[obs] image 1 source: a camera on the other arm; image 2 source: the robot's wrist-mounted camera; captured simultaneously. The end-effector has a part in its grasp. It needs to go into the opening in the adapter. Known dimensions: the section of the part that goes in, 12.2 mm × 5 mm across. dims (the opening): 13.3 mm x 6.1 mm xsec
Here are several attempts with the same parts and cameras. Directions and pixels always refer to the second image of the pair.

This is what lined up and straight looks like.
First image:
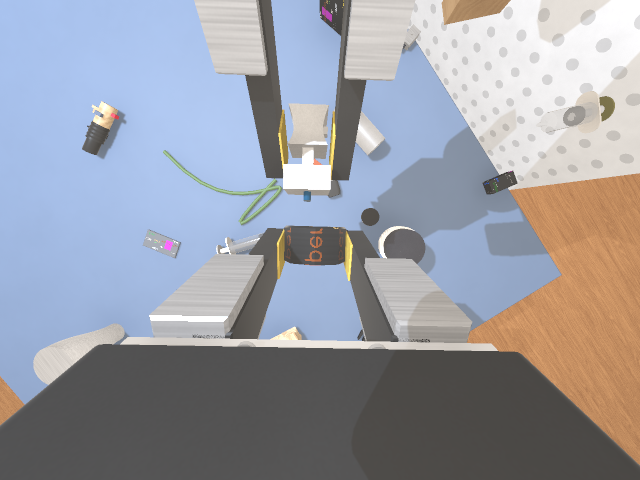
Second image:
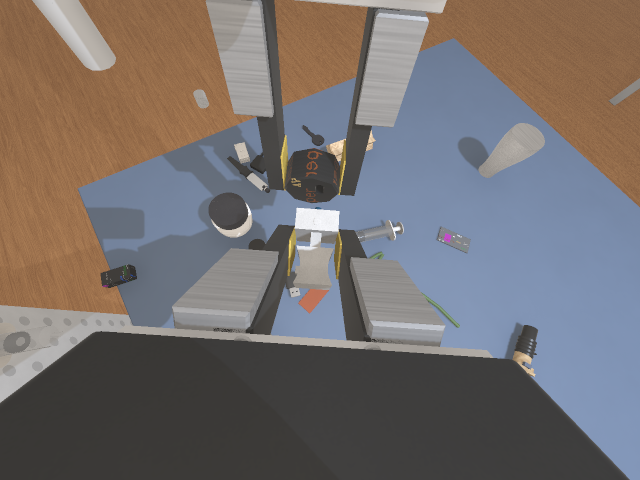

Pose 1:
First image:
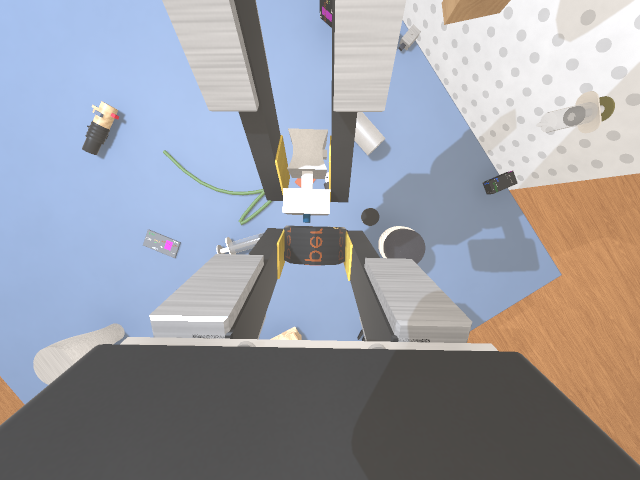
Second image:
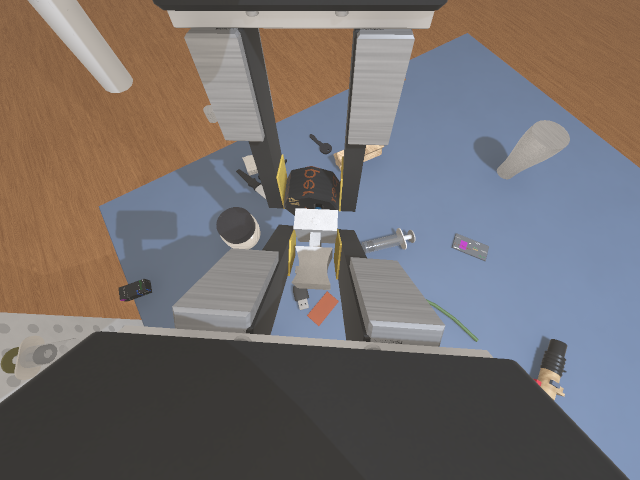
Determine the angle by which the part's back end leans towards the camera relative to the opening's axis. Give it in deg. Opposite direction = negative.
0
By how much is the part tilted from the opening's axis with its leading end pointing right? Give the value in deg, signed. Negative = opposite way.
0

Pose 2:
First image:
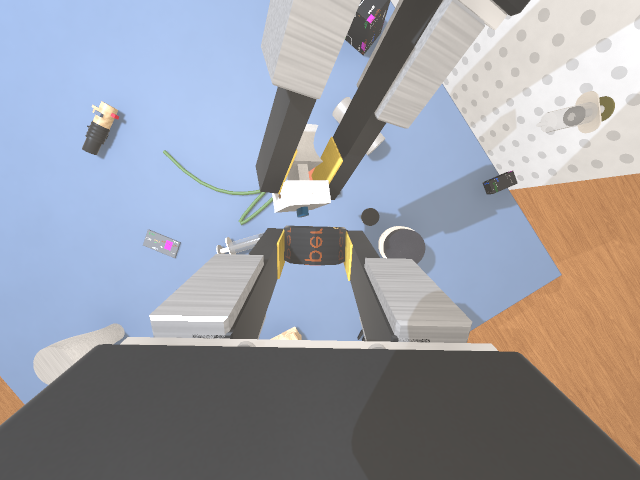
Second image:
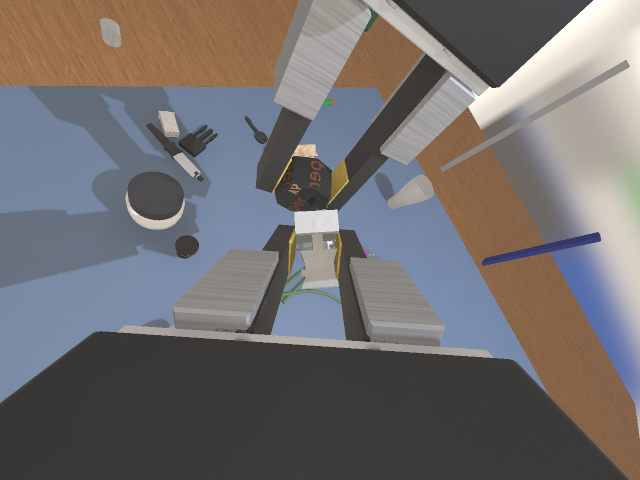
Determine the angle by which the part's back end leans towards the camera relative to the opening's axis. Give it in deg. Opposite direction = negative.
-7
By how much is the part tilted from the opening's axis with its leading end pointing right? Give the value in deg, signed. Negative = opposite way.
-7

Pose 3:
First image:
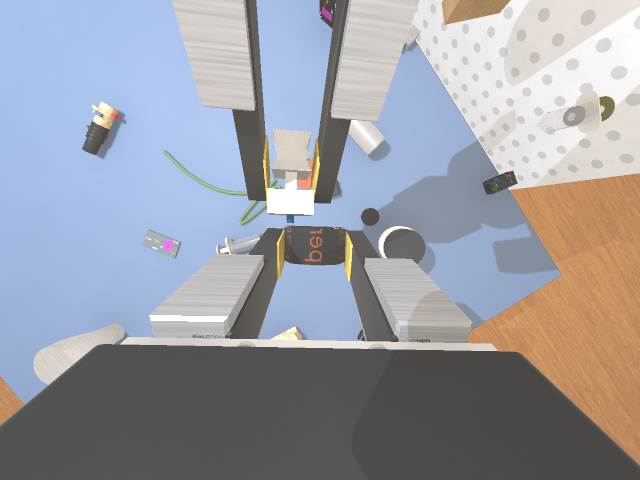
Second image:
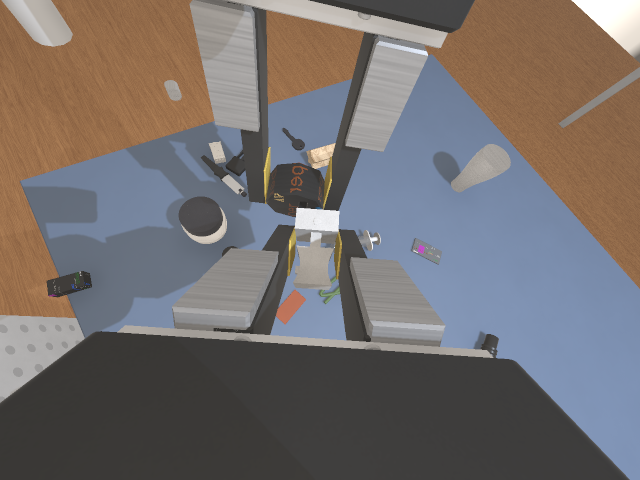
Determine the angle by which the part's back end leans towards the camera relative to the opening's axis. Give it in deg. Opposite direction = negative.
0
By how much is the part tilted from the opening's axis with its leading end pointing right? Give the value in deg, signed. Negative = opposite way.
0
